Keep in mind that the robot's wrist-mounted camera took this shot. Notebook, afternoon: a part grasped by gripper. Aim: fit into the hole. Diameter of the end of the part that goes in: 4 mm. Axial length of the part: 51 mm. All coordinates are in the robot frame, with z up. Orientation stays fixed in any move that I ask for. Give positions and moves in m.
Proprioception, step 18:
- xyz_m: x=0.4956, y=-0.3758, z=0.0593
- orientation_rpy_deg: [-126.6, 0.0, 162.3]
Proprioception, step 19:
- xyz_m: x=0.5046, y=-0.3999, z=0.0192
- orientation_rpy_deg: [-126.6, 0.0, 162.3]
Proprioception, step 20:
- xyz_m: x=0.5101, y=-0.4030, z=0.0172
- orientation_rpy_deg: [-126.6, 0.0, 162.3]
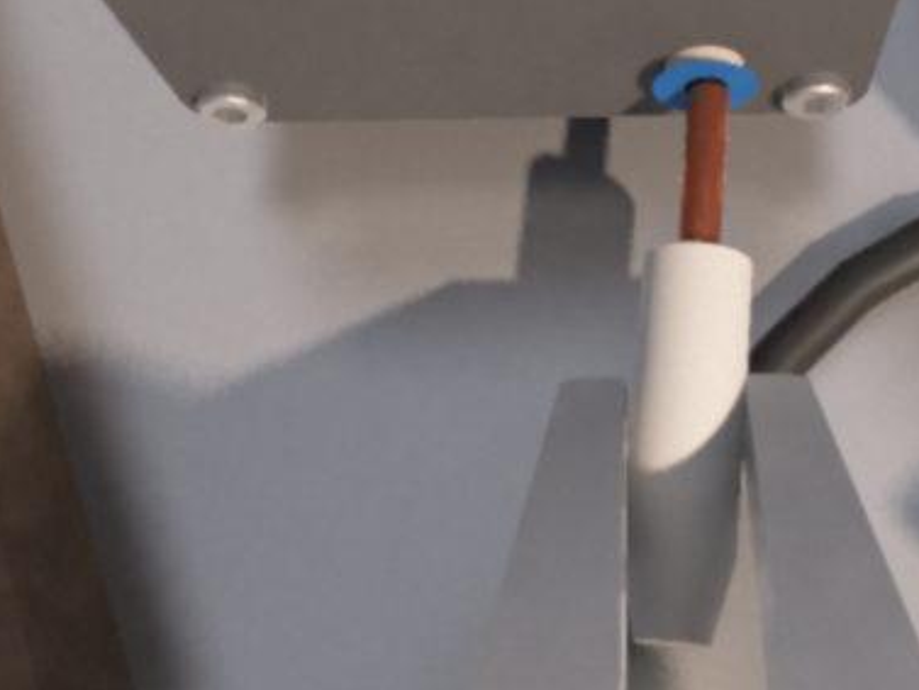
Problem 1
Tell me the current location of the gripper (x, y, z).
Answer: x=0.5101, y=-0.4030, z=0.0172

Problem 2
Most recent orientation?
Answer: [-126.6, 0.0, 162.3]

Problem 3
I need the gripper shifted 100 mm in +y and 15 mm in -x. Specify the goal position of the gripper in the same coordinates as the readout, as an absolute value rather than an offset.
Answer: x=0.4951, y=-0.3030, z=0.0172
